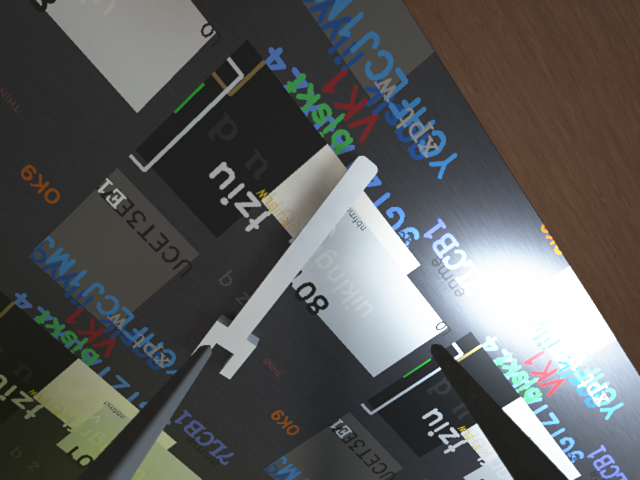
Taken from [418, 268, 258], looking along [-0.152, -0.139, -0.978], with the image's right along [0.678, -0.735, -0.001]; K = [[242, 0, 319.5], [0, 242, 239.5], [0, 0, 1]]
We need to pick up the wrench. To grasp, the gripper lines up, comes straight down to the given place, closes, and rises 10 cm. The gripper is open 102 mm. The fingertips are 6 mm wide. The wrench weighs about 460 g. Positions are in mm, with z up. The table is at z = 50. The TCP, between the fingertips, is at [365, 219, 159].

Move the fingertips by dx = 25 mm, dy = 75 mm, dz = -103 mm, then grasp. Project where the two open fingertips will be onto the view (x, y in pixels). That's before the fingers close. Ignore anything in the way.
[212, 194] and [336, 193]

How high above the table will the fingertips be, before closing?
6 mm

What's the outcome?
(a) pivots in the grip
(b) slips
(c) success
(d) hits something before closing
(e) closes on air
d

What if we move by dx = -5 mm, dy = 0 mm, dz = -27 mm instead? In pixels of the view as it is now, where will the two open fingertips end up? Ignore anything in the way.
[226, 324] and [403, 324]

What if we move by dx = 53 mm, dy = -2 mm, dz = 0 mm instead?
[288, 273] and [524, 272]

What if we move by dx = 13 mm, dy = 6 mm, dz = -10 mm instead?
[225, 311] and [431, 310]

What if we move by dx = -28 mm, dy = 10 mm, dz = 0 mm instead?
[158, 375] and [372, 374]

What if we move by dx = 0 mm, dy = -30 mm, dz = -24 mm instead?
[271, 354] and [447, 353]

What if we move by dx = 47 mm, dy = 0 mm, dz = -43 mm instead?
[289, 253] and [457, 252]

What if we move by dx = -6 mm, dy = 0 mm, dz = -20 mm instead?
[220, 333] and [406, 333]
